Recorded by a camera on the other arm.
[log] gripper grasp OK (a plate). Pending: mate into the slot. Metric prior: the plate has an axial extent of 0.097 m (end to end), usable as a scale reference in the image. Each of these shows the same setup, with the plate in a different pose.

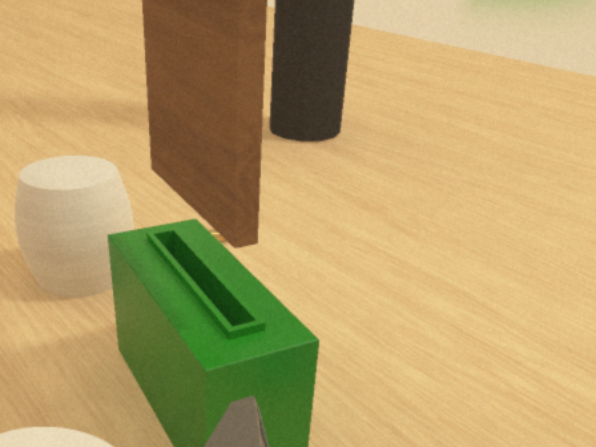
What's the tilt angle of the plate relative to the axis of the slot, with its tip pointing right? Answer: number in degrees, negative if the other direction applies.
0
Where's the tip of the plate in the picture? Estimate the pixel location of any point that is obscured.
(198,202)
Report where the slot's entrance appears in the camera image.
(199,272)
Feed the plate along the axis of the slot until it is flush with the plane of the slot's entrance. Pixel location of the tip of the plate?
(199,272)
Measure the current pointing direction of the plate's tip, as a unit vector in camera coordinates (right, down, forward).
[-0.01, 0.84, 0.54]

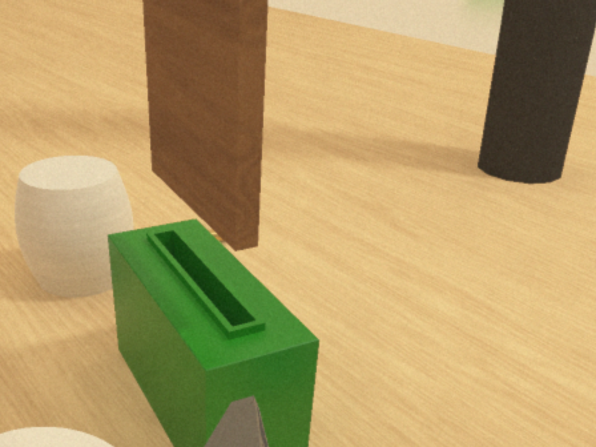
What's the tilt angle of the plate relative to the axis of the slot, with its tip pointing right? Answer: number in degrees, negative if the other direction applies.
0
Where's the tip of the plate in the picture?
(198,204)
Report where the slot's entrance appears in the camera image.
(199,272)
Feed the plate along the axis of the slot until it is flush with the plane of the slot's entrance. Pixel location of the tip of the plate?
(199,272)
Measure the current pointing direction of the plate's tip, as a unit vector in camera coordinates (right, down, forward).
[-0.01, 0.84, 0.55]

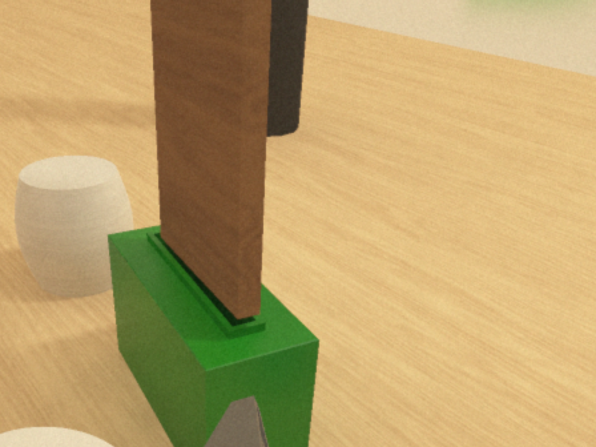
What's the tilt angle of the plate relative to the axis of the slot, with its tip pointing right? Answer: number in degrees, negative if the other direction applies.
0
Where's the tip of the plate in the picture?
(204,271)
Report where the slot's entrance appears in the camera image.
(199,272)
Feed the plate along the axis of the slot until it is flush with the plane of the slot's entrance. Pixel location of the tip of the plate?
(204,278)
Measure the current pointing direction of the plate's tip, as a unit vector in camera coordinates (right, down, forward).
[-0.01, 0.87, 0.49]

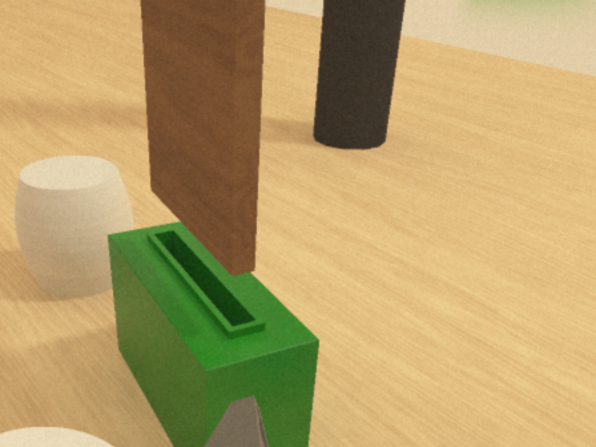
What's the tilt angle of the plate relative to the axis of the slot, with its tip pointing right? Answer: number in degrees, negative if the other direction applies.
0
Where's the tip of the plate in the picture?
(196,226)
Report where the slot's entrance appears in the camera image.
(199,272)
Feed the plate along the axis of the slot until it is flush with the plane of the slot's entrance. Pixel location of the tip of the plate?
(197,276)
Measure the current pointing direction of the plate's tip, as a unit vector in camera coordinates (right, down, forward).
[-0.01, 0.84, 0.55]
